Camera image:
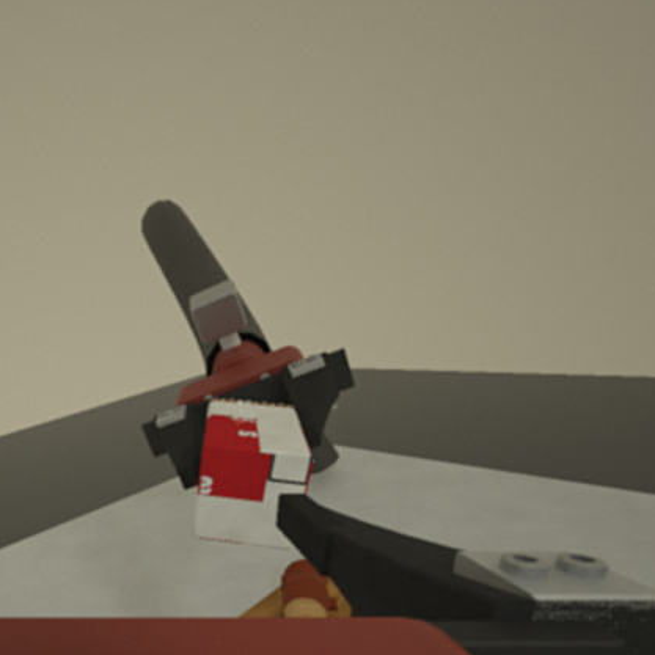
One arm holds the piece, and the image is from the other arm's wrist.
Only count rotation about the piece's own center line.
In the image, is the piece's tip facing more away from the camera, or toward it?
toward
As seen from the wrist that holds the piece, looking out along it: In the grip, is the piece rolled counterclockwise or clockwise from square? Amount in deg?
counterclockwise, 27°
